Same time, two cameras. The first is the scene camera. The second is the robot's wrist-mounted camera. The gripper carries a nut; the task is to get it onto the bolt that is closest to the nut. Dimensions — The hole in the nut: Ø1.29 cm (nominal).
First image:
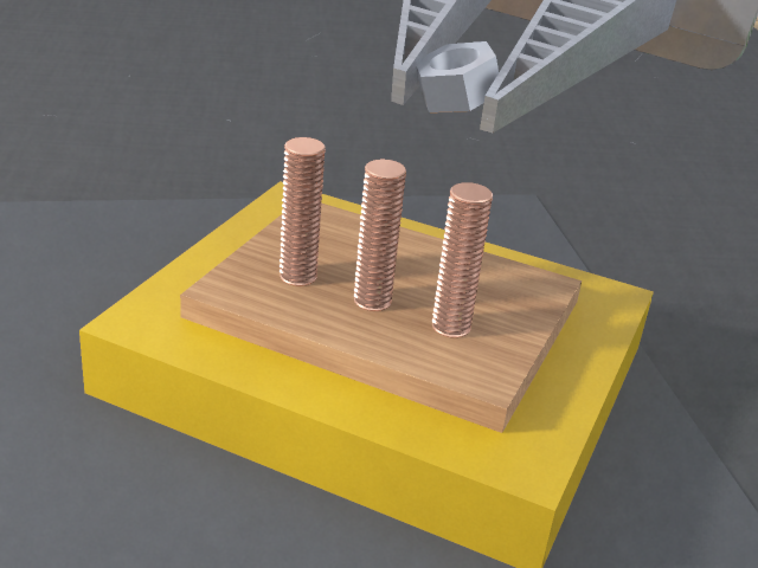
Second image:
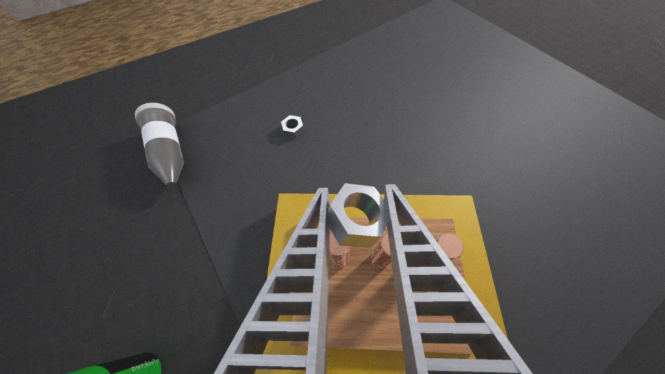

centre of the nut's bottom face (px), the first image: (461, 95)
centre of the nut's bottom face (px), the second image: (353, 221)
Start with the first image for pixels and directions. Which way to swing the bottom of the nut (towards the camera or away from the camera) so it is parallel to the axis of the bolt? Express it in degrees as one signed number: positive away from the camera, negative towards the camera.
-5
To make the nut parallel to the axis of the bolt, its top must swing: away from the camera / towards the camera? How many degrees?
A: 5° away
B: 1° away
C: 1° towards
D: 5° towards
A
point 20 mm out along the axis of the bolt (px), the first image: (481, 123)
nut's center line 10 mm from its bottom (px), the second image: (362, 208)
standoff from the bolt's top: 27.0 mm
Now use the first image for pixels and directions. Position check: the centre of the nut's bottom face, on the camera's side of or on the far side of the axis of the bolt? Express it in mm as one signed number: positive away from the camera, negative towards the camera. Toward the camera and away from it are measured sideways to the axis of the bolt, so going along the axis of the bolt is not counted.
0.1
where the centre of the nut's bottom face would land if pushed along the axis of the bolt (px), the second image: (350, 239)
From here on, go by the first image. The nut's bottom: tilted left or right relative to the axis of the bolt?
right
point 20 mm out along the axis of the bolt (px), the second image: (337, 231)
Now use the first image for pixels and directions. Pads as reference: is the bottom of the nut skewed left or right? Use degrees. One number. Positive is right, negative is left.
20
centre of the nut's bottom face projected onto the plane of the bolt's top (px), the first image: (449, 188)
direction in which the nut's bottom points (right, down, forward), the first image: [0.24, 0.81, 0.54]
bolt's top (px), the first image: (471, 191)
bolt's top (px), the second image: (338, 242)
